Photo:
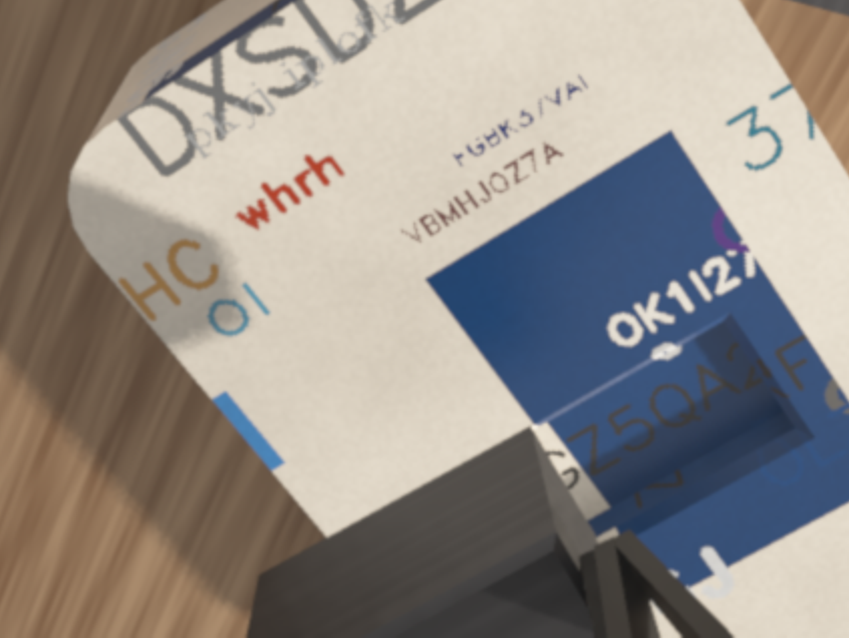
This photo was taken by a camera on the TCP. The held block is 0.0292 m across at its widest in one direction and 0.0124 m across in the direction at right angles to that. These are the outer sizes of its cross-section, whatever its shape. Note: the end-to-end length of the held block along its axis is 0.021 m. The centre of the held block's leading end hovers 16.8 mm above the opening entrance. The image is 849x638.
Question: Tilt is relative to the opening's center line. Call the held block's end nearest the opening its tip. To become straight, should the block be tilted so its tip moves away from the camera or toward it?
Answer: It should be tilted so its tip moves toward the camera.
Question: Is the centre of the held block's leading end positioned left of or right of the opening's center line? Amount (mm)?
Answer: left, 21.6 mm
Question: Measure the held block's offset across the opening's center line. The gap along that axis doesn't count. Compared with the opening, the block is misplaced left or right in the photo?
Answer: Left
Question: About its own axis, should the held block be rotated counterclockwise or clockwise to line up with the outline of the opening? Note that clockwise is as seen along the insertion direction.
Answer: counterclockwise
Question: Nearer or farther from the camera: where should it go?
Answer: farther
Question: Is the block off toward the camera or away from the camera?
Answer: toward the camera
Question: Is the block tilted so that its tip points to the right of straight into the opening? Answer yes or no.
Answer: no
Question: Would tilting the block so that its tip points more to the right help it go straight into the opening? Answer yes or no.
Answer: yes
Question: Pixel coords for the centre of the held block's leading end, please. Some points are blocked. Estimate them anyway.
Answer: (426, 550)
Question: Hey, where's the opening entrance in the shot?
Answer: (630, 456)
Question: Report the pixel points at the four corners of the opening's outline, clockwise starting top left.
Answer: (463, 477), (725, 327), (799, 435), (541, 577)
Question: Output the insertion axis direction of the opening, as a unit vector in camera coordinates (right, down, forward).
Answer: [-0.01, -0.31, 0.95]
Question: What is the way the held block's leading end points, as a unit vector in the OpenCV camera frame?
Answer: [0.00, -0.12, 0.99]
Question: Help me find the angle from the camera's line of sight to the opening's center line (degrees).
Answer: 37 degrees
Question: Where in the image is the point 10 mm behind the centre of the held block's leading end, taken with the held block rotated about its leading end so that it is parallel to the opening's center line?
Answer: (429, 629)
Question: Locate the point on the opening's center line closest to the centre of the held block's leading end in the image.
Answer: (661, 565)
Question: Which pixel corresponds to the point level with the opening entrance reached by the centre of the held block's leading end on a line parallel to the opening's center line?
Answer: (423, 443)
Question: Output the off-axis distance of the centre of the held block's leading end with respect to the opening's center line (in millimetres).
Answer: 22.2 mm
